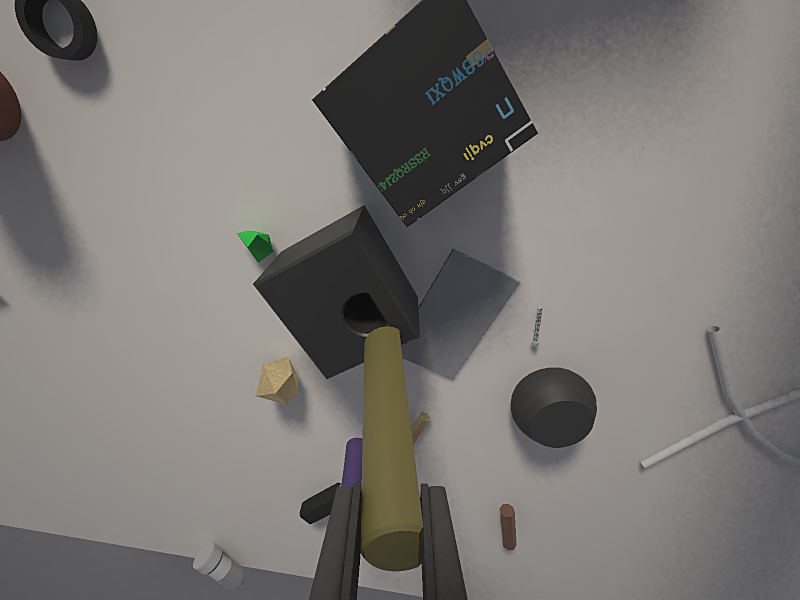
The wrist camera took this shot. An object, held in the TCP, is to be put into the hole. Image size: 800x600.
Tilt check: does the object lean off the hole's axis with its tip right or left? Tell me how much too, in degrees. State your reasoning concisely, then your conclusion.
Tip at (386, 343)
50 mm back along its center line: (391, 420)
If it were straight, that would be at (380, 416)
The difference has a component of 11.9 px right
At about 2.66 px/mm, that's 11.9 / 2.66 = 4.5 mm
Its back end leans asin(4.5 / 50) = 5° that way, so its tip points left
So: Left, 5°
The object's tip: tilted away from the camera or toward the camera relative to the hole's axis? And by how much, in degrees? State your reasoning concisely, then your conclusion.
Tip at (386, 343)
50 mm back along its center line: (391, 420)
If it were straight, that would be at (380, 416)
The difference has a component of 2.8 px away from the camera
At about 2.03 px/mm, that's 2.8 / 2.03 = 1.4 mm
Its back end leans asin(1.4 / 50) = 2° that way, so its tip points toward the camera
So: Toward, 2°
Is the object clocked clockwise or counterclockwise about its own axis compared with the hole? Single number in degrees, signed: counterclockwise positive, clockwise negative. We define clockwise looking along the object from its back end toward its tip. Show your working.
Across its tip, its midline runs from (371, 344) to (401, 343)
Matched to the hole, that would run from (373, 350) to (399, 337)
So it's rolled about 29° clockwise
So: -29
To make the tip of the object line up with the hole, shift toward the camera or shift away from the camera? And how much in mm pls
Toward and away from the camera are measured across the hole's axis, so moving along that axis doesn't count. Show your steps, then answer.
Tip at (386, 343), hole at (366, 315)
Gap along the axis ≈ 0.9 mm
Pushed straight in, it lands at (386, 342)
Its miss has a component of 24.7 px away from the camera
Scale that way ≈ 1.78 px/mm
Offset = 24.7 / 1.78 = 13.9 mm
So: Toward, 13.9 mm
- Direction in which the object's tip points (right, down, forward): [-0.07, -0.48, 0.88]
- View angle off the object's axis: 35°
